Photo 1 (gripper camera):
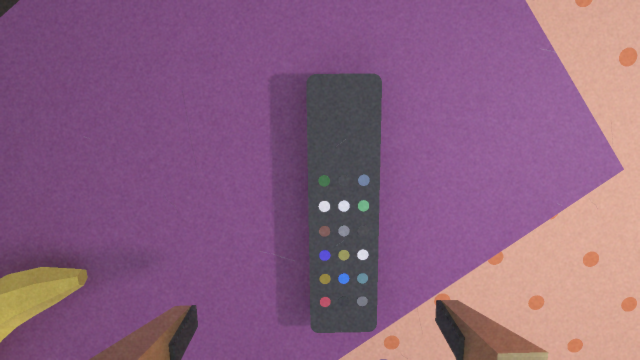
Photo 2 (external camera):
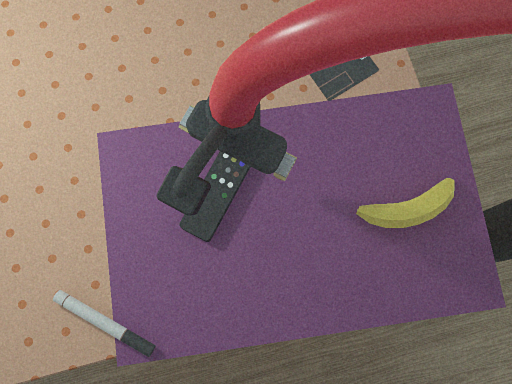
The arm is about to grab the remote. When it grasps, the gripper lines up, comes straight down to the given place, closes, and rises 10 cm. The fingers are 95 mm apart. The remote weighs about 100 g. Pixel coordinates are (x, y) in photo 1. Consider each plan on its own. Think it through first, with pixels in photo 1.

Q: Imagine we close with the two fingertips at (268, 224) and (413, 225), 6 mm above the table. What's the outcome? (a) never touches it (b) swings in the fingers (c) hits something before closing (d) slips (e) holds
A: Way in: clear.
The fingers overlap it by 12 mm from their tips.
Width at the pads: 43 mm
Once gripped, the pads press on it head-on.
Weight: about 100 g
Center of mass: (342, 208), 12 mm horizontally from the middle of where it's gripped
The pads can hold that.
Answer: e

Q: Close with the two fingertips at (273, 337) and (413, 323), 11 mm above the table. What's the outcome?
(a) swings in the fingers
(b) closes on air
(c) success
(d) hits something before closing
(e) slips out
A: Way in: clear.
The fingers overlap it by 7 mm from their tips.
They meet a corner or a slope.
That's too steep for friction to hold.
Answer: e

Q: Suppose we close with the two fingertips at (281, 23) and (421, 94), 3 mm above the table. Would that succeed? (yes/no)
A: Way in: clear.
The fingers overlap it by 15 mm from their tips.
They only catch its edge, so the first finger pushes it aside.
Answer: no

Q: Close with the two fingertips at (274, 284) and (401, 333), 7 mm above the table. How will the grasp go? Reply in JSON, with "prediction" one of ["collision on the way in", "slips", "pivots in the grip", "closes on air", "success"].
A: Way in: clear.
The fingers overlap it by 11 mm from their tips.
Width at the pads: 47 mm
Once gripped, the pads press on it about 10° from head-on.
Weight: about 100 g
Center of mass: (342, 208), 71 mm horizontally from the middle of where it's gripped
The pads can hold that.
Answer: {"prediction": "success"}

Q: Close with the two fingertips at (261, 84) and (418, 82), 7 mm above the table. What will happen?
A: Way in: clear.
The fingers overlap it by 11 mm from their tips.
Width at the pads: 43 mm
Once gripped, the pads press on it head-on.
Weight: about 100 g
Center of mass: (342, 208), 77 mm horizontally from the middle of where it's gripped
The pads can hold that.
Answer: It's held firmly, and lifts cleanly.

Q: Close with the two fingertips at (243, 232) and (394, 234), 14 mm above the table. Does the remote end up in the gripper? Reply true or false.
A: Way in: clear.
The fingers overlap it by 3 mm from their tips.
Width at the pads: 43 mm
Once gripped, the pads press on it head-on.
Weight: about 100 g
Center of mass: (342, 208), 14 mm horizontally from the middle of where it's gripped
The pads can hold that.
Answer: true

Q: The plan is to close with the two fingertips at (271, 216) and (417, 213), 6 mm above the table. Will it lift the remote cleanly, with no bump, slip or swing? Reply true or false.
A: Way in: clear.
The fingers overlap it by 11 mm from their tips.
Width at the pads: 43 mm
Once gripped, the pads press on it head-on.
Weight: about 100 g
Center of mass: (342, 208), 5 mm horizontally from the middle of where it's gripped
The pads can hold that.
Answer: true

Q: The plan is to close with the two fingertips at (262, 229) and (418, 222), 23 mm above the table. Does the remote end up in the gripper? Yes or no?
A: Way in: clear.
Between the pads: nothing. They close 5 mm short of it.
Answer: No
